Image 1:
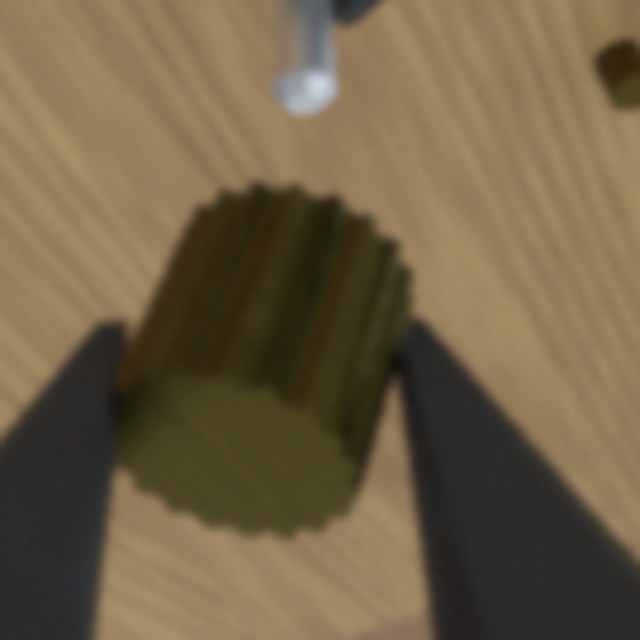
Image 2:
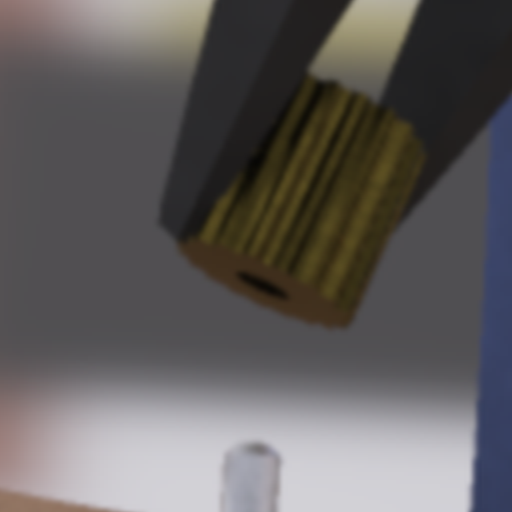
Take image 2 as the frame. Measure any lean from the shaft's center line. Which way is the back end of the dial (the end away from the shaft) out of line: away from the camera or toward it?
Away from the camera
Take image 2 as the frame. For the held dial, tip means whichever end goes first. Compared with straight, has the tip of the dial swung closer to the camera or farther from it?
closer
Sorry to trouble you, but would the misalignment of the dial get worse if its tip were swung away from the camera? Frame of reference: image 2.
No
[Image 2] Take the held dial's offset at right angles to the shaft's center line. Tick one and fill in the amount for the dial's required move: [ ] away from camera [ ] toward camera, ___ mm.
Toward camera, 1.5 mm
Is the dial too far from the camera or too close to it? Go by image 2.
Too far from the camera, by 1.5 mm.
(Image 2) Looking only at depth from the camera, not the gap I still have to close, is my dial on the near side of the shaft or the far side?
It's on the far side.
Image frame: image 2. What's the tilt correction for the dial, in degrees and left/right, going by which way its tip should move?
21° right
